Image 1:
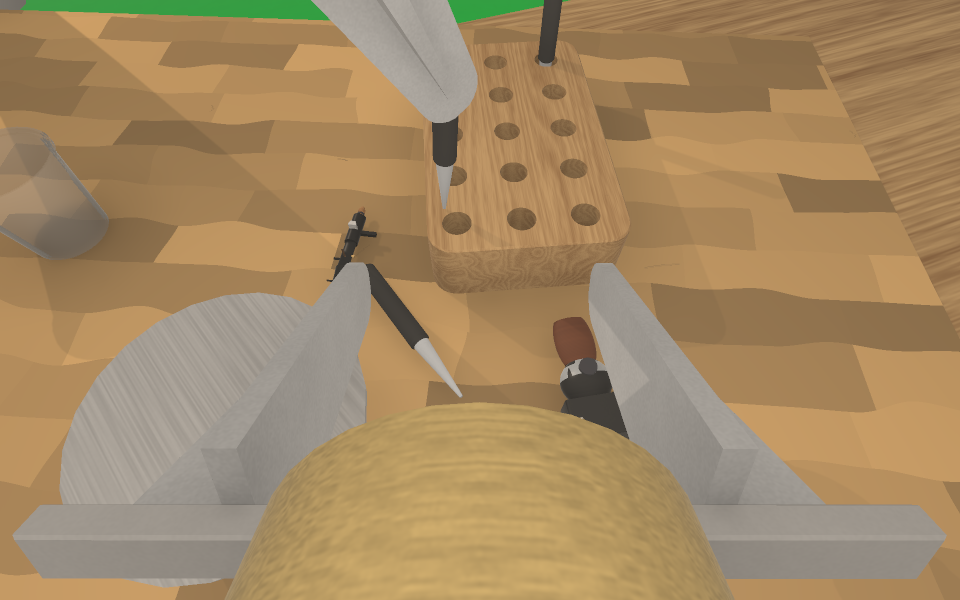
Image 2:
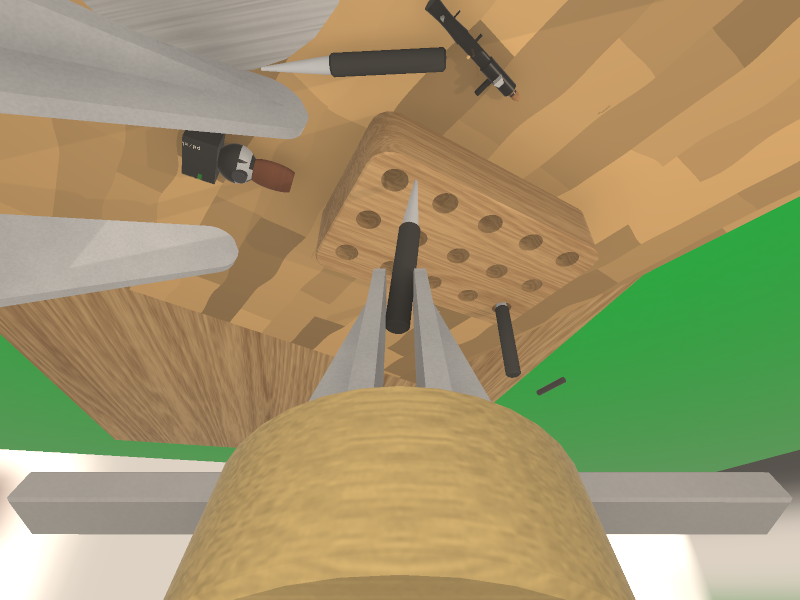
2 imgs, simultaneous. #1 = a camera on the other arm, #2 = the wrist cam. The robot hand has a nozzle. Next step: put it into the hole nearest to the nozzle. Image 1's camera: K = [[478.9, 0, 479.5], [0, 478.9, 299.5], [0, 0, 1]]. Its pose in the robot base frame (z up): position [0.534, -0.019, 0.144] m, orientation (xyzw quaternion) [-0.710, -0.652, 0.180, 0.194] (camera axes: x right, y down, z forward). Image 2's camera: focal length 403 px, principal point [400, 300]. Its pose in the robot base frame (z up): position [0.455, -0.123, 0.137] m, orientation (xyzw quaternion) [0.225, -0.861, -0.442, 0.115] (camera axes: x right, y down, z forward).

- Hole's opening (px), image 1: [456, 223]
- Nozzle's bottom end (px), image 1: [444, 207]
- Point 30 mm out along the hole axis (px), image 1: [453, 171]
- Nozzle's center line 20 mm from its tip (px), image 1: [444, 177]
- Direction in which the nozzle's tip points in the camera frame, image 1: [-0.07, 0.44, 0.89]
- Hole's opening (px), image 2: [394, 180]
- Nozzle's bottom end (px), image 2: [416, 181]
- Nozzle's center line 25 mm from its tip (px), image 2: [411, 219]
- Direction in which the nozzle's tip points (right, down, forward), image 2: [0.11, -0.82, 0.56]
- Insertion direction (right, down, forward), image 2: [0.00, -0.81, 0.58]
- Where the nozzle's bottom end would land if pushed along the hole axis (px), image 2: [416, 179]
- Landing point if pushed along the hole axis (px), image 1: [444, 209]
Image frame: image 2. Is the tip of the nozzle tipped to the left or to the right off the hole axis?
Right
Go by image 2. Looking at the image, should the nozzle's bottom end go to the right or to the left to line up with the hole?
Left
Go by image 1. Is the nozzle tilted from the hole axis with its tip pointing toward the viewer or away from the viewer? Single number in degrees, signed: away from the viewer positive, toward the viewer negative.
4.9
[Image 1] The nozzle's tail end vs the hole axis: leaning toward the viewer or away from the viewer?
Toward
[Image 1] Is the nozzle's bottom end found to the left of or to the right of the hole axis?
Left
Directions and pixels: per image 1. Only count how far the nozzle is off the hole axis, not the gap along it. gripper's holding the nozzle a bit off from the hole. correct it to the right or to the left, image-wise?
to the right
